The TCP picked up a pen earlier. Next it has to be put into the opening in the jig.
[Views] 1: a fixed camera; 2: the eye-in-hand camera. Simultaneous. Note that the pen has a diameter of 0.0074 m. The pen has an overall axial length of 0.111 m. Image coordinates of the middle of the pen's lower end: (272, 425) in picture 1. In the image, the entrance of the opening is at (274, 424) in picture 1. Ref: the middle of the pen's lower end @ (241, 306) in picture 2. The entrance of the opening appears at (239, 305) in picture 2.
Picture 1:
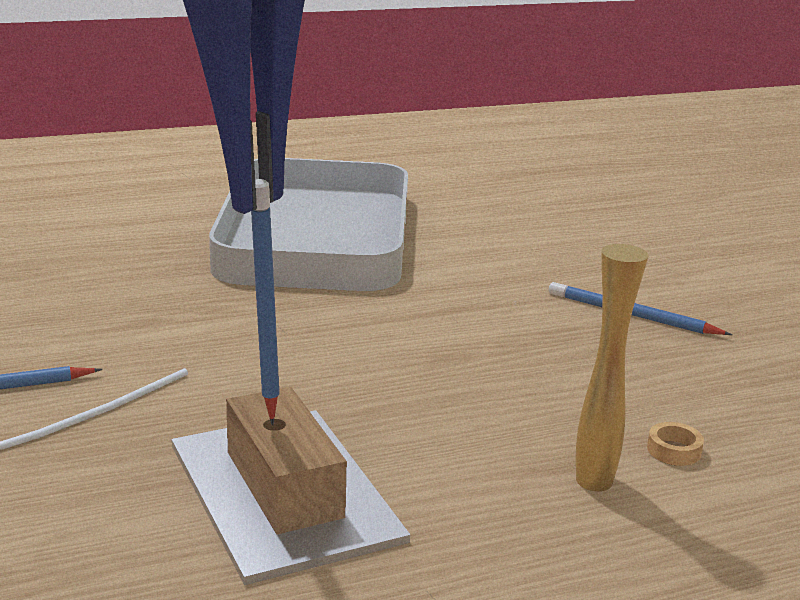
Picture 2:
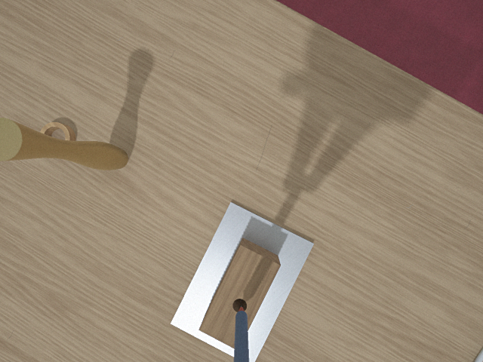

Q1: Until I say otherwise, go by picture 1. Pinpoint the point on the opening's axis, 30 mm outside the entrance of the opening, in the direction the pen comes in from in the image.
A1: (274, 362)
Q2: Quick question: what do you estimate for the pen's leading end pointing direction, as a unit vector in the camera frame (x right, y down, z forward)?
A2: [-0.01, 0.89, 0.46]
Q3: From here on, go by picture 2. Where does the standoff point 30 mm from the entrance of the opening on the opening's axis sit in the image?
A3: (236, 326)
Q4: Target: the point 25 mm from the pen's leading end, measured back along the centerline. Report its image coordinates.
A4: (241, 323)
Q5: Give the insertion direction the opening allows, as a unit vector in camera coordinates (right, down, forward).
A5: [0.05, 0.00, 1.00]
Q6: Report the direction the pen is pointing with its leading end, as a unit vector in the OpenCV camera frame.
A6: [0.00, 0.00, 1.00]
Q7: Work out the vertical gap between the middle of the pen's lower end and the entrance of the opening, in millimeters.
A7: 0.2
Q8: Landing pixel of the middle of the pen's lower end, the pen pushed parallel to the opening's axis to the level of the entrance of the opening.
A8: (241, 306)
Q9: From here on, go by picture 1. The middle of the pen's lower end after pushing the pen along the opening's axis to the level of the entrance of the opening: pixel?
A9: (272, 425)
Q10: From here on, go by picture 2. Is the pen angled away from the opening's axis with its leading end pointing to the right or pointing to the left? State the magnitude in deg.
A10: 3° left
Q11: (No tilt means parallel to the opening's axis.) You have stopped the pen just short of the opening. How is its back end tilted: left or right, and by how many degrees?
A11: Right, 3°
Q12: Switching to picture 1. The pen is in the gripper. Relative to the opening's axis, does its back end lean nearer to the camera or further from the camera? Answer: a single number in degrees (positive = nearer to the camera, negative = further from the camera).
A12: 2
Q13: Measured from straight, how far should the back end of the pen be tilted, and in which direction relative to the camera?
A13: 2°, away from the camera
